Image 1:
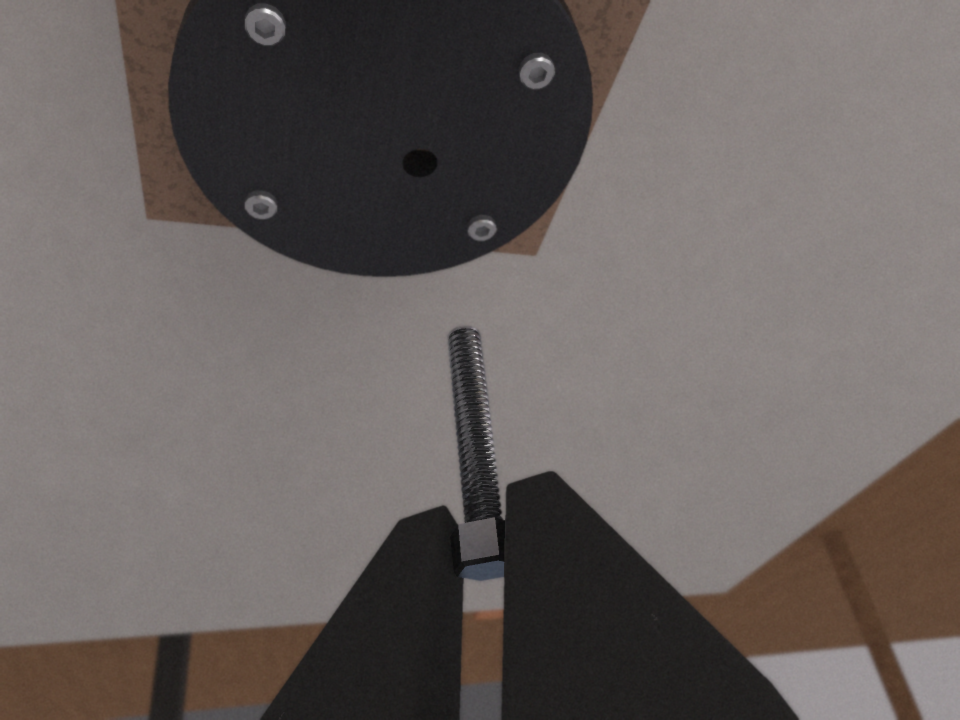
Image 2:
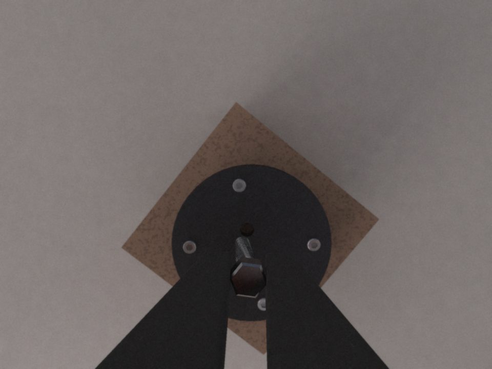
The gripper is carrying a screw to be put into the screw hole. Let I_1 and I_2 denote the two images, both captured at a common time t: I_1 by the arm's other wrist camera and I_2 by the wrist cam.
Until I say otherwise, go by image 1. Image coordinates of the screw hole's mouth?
(420, 163)
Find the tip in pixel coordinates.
(463, 334)
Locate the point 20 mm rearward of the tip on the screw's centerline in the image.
(477, 460)
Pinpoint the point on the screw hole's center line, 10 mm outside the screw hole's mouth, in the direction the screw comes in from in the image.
(424, 203)
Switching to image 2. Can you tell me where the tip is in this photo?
(242, 243)
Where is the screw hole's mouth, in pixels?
(247, 229)
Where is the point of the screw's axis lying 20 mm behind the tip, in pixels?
(245, 262)
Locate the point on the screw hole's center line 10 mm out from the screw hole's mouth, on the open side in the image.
(247, 235)
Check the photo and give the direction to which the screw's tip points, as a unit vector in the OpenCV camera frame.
[-0.05, -0.08, 1.00]
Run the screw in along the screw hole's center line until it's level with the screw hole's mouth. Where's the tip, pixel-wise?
(241, 220)
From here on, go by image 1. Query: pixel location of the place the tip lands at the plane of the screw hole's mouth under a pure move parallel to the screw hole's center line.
(441, 173)
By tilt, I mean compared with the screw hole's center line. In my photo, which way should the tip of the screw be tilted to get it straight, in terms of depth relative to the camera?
Away from the camera
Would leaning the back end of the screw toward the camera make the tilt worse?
No
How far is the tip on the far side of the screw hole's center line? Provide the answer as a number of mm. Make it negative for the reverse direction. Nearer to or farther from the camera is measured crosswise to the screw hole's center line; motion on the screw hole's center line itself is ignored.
+3
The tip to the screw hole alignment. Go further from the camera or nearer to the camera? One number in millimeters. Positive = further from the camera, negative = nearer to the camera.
-3
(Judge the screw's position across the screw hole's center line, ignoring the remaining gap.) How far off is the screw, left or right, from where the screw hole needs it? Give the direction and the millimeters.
3 mm right
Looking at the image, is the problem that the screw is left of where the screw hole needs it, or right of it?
It's right of it.
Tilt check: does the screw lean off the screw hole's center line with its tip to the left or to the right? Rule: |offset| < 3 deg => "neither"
neither
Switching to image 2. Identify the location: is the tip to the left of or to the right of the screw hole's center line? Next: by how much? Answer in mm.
2 mm left
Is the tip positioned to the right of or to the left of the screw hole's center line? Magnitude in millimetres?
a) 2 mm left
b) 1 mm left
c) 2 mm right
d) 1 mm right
a
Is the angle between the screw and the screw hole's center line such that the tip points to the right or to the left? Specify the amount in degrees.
2 deg left
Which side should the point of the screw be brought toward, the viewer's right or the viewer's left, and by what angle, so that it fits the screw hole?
The viewer's right, 2°
